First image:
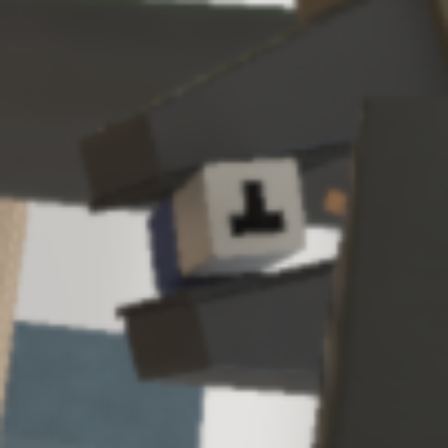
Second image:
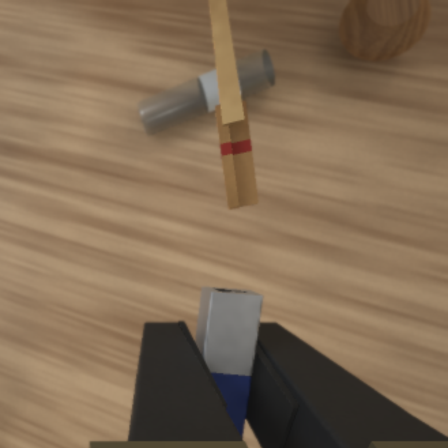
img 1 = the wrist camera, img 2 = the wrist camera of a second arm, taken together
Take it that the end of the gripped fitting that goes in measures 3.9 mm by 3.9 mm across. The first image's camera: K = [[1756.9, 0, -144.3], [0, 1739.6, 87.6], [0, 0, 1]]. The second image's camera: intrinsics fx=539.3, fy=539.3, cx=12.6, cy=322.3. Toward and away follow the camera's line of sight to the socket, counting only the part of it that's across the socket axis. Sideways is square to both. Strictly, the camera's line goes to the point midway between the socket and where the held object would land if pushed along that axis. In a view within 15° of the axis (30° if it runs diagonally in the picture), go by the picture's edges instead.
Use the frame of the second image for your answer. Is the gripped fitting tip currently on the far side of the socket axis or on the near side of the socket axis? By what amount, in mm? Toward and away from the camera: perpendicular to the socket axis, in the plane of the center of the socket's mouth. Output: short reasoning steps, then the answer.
The second image: tip at [243, 206], socket at [231, 290]
The first image: tip at [355, 186], socket at [255, 207]
Let g be the gap along the axis, d the offset away from the second image's camera, and s the offset to the right in the second image
s ≈ 0.1 mm
In the second image it looks 11.9 mm out along the axis: 1.0 g + 0.1 d = 11.9
In the first image it looks 6.7 mm out along the axis: 0.3 g - 0.69 d + 0.66 s = 6.7
Solving: g = 12.3 mm, d = -4.3 mm
=> 4.3 mm to the near side
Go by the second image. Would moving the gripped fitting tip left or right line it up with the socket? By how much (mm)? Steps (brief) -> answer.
Tip at [243, 206], socket at [231, 290]
Gap along the axis ≈ 12.3 mm
Pushed straight in, it lands at [231, 293]
Its miss has a component of 0.6 px right
Scale that way ≈ 7.27 px/mm
Offset = 0.6 / 7.27 = 0.1 mm
=> 0.1 mm left
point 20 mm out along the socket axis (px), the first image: [329, 156]
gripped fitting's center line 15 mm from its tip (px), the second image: [229, 97]
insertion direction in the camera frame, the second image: [-0.06, 0.98, 0.19]
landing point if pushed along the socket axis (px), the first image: [307, 215]
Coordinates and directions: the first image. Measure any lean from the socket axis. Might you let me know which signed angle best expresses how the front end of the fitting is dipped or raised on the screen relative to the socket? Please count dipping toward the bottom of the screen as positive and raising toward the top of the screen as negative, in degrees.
-14°
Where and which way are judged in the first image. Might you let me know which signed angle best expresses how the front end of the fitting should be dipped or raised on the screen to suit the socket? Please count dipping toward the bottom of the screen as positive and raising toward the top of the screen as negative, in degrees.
+14°
